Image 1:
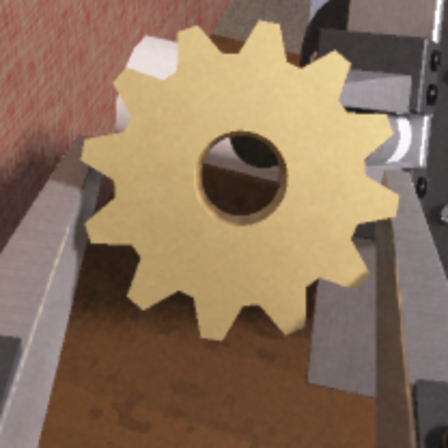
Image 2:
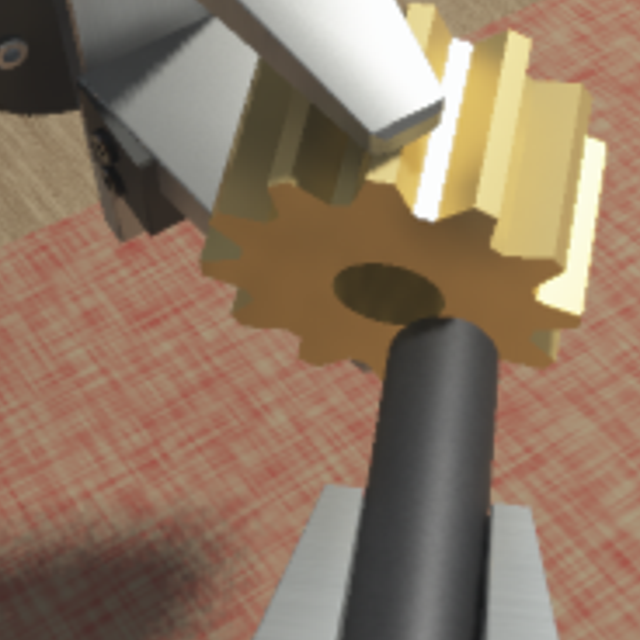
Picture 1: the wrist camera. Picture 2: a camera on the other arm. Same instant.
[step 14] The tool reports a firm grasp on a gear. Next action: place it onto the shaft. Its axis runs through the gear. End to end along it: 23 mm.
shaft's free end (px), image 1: (261, 132)
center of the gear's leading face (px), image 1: (241, 175)
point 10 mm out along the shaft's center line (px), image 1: (238, 131)
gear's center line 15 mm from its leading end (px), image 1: (241, 177)
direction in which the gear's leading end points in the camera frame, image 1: [-0.05, 0.10, 0.99]
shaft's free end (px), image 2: (443, 360)
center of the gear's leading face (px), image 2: (388, 295)
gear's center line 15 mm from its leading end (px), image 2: (413, 185)
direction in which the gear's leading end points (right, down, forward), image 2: [-0.16, 0.84, -0.51]
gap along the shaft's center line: 9.1 mm
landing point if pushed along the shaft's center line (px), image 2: (379, 346)
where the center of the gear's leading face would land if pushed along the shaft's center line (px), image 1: (262, 173)
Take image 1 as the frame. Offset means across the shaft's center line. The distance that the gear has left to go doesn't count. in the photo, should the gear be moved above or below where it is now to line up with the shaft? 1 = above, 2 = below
1
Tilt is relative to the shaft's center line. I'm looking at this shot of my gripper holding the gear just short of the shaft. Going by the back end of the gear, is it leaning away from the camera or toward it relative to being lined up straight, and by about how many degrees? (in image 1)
Toward the camera, 22°
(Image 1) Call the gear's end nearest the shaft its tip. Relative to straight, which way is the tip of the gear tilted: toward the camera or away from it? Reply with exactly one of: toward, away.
away
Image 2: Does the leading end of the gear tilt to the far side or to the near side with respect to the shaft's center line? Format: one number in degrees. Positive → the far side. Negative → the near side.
22
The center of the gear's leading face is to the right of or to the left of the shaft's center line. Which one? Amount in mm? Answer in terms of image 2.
6.8 mm left
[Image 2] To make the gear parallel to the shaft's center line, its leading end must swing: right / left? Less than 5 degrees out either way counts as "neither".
neither
